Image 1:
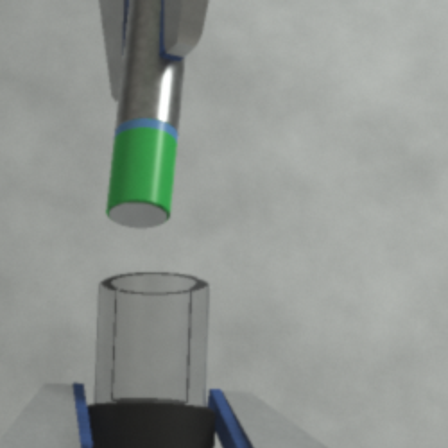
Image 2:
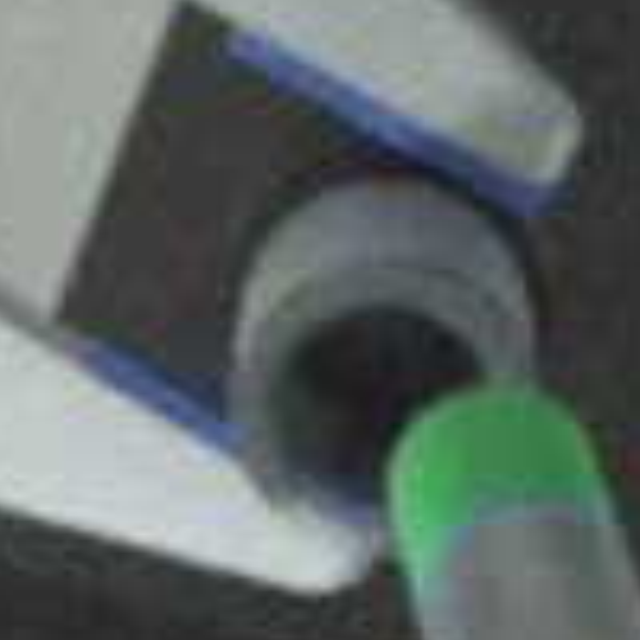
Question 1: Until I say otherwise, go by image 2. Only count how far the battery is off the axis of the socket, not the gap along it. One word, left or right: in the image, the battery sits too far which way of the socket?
right
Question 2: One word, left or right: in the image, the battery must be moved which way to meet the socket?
left
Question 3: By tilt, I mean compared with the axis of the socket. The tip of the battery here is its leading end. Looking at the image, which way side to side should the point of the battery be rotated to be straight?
Right
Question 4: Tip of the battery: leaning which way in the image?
Left
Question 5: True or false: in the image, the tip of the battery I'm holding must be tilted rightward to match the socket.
True
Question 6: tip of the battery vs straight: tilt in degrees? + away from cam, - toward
-8.1°
